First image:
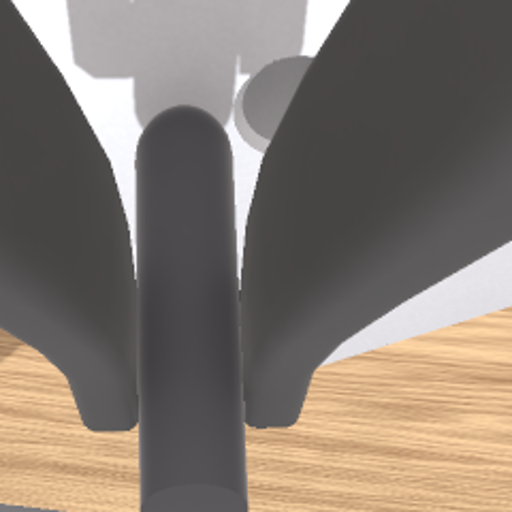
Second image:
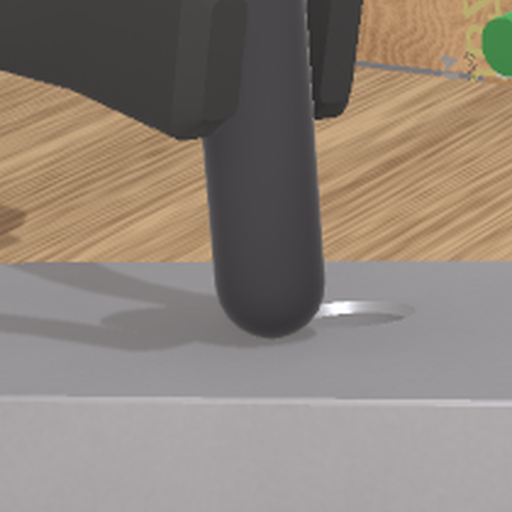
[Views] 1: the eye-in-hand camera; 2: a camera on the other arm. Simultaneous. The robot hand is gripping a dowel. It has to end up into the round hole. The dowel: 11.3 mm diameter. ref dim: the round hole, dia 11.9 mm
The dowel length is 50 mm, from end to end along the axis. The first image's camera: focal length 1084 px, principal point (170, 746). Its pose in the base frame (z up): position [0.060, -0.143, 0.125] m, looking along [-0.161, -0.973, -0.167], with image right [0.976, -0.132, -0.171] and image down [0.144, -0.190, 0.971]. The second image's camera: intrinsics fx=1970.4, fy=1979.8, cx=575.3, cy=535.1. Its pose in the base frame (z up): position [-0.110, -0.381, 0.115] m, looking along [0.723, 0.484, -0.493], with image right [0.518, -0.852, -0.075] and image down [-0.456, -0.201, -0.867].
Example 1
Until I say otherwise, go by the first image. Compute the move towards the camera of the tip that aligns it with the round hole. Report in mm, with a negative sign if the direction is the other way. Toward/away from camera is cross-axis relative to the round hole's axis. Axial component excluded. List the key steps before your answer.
The first image: tip at (182, 122), round hole at (294, 109)
The second image: tip at (274, 336), round hole at (351, 313)
Let g be the gap along the axis, d the offset away from the first image's camera, and s the offset to the right in the first image
s ≈ -12.9 mm
In the first image it looks -0.2 mm out along the axis: 0.7 g + 0.71 d + 0.05 s = -0.2
In the second image it looks -1.8 mm out along the axis: 0.98 g - 0.13 d + 0.15 s = -1.8
Solving: g = 0.2 mm, d = 0.4 mm
Answer: 0.4
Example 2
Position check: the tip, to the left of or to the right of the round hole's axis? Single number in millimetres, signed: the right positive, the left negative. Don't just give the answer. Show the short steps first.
Tip at (182, 122), round hole at (294, 109)
Gap along the axis ≈ 0.1 mm
Pushed straight in, it lands at (182, 121)
Its miss has a component of 112.0 px to the left
Scale that way ≈ 8.71 px/mm
Offset = 112.0 / 8.71 = 12.9 mm
Answer: -12.9
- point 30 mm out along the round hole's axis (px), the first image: (305, 335)
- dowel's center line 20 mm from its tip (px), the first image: (187, 268)
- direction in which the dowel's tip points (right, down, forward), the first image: [-0.02, -0.96, 0.27]
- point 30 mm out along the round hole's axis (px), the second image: (330, 29)
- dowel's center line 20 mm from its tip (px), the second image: (259, 140)
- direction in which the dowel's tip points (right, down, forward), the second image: [0.03, 0.95, 0.30]
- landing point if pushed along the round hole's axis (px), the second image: (274, 337)
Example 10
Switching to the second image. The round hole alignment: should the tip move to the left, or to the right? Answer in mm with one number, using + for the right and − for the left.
8.3
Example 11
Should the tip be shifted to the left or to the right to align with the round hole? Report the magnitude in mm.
8.3 mm right
